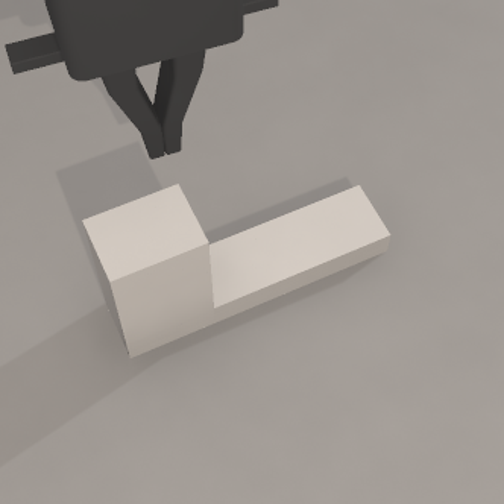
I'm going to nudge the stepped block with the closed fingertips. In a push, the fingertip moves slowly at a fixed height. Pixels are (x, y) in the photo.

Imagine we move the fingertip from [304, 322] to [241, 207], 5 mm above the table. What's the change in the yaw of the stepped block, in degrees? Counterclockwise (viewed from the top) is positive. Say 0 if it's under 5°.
48

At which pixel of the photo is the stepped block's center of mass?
[197, 267]

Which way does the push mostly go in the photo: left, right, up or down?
up
